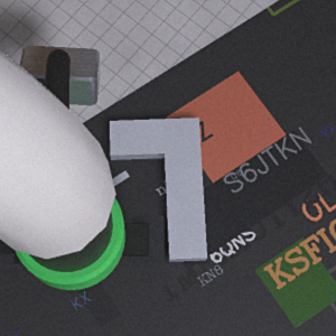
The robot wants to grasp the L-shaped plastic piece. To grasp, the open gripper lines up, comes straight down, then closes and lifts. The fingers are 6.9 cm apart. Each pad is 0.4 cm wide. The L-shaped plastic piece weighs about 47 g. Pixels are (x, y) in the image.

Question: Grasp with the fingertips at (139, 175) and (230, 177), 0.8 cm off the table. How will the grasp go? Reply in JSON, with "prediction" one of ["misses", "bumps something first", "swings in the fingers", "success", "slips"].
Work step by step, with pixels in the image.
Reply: Way in: clear.
The fingers overlap it by 0.5 cm from their tips.
Width at the pads: 2.7 cm
Once gripped, the pads press on it head-on.
Weight: about 47 g
Center of mass: (171, 175), 1.1 cm horizontally from the middle of where it's gripped
The pads can hold that.
Answer: {"prediction": "success"}
